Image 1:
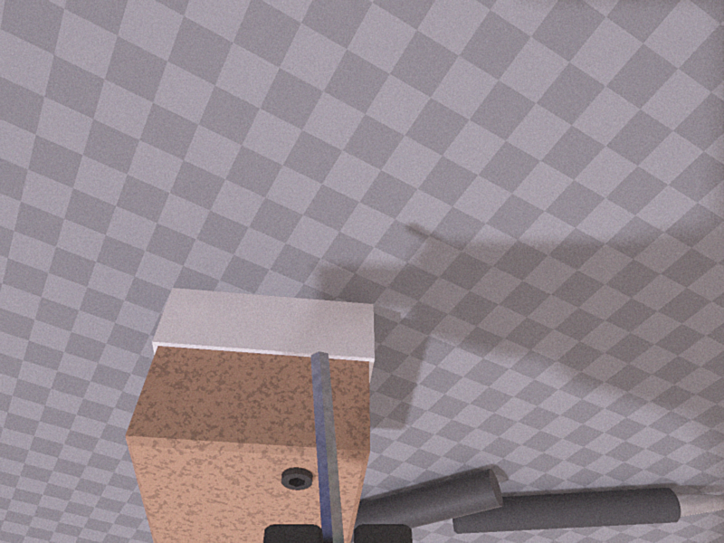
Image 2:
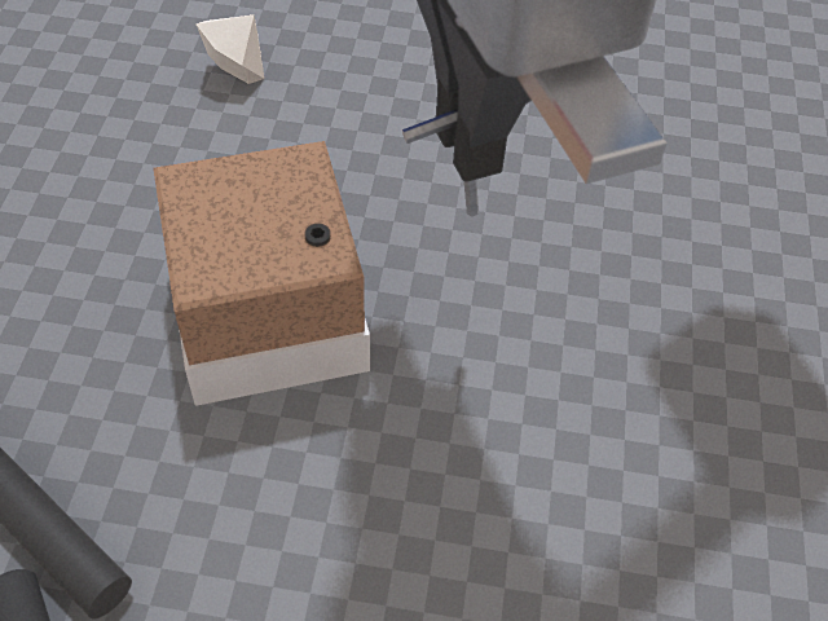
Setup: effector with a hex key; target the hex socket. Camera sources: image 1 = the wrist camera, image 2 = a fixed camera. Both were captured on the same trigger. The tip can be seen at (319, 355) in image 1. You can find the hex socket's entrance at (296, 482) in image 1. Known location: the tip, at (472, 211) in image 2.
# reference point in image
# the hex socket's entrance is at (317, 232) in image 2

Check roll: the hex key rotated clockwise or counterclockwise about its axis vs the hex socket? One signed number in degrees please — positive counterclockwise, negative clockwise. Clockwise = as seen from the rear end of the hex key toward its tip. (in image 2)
6
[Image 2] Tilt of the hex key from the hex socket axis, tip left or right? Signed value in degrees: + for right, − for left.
7
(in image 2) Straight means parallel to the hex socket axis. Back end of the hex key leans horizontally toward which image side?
Left
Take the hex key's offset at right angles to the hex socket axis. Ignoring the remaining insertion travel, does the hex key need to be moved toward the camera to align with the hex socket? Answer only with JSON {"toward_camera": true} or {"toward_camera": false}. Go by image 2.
{"toward_camera": true}
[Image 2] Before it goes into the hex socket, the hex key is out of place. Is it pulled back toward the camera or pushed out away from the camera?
Pushed out
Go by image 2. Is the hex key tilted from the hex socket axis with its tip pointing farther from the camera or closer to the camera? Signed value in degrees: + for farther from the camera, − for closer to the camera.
10
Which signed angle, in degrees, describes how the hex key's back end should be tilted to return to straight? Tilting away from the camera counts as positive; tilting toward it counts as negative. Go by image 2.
+10°
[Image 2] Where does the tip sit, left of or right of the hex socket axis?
Right
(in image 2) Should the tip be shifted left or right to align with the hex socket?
Left
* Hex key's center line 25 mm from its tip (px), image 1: (331, 514)
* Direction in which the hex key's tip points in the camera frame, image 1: [-0.11, -0.77, 0.63]
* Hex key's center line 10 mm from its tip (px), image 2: (471, 190)
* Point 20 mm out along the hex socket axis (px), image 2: (314, 178)
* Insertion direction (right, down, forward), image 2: [-0.04, 0.58, 0.81]
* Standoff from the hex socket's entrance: 0.4 mm
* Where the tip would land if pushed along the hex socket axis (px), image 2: (472, 212)
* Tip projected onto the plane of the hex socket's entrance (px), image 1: (319, 354)
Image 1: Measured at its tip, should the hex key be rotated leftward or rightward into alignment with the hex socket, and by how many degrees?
Rightward, 7°
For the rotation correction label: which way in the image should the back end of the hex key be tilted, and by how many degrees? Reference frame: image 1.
Left, 7°
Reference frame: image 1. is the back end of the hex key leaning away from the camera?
yes
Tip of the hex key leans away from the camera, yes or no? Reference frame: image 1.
No
